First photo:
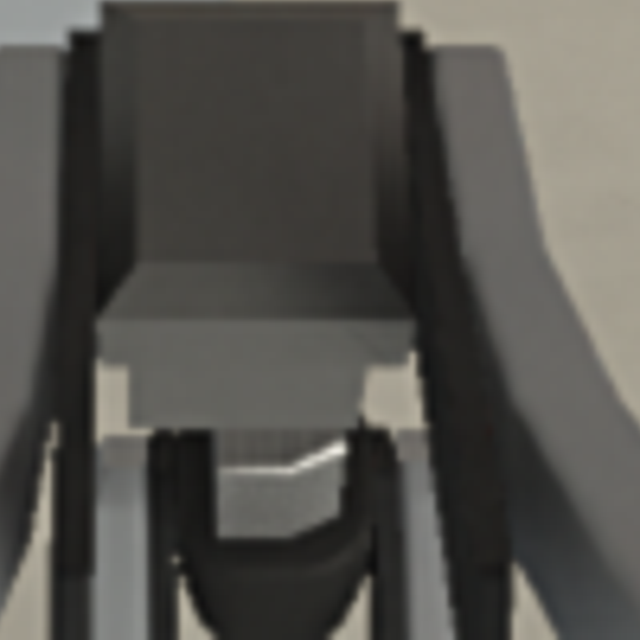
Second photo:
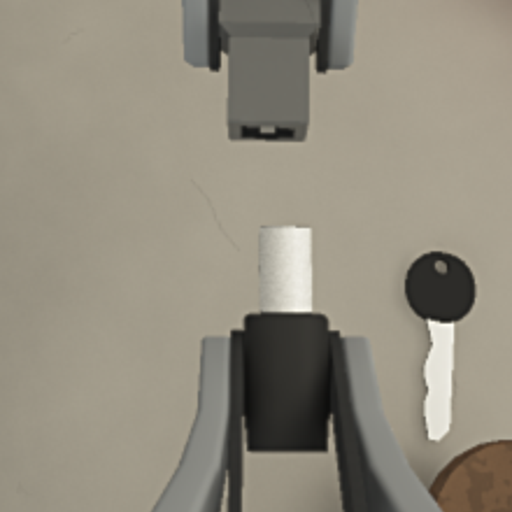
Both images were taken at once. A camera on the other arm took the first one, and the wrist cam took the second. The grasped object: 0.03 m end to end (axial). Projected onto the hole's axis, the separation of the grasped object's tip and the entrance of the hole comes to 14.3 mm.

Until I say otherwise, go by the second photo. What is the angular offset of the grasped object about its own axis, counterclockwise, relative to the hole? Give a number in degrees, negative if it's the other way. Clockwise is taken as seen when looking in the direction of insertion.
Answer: 0

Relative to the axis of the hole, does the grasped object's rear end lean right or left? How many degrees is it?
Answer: Right, 1°

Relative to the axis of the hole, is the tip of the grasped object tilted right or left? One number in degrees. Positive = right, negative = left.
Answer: -1

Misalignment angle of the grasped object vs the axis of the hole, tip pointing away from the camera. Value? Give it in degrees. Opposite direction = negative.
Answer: 2

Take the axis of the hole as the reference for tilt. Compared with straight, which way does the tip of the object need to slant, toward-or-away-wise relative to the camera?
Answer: Toward the camera

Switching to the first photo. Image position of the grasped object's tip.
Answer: (278, 398)

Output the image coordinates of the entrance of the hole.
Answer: (240, 308)

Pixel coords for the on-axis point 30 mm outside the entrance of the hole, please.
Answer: (226, 474)

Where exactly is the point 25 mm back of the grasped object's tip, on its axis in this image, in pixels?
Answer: (271, 536)

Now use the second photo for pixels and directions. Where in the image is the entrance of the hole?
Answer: (267, 133)

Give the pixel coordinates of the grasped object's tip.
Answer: (284, 230)

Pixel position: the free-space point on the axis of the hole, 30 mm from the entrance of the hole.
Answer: (264, 343)

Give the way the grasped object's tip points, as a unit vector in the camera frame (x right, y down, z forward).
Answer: [0.01, -0.93, 0.38]

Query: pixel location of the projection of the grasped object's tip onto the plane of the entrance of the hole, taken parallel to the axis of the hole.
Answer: (284, 133)

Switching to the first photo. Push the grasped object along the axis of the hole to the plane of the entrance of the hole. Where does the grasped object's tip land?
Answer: (288, 314)
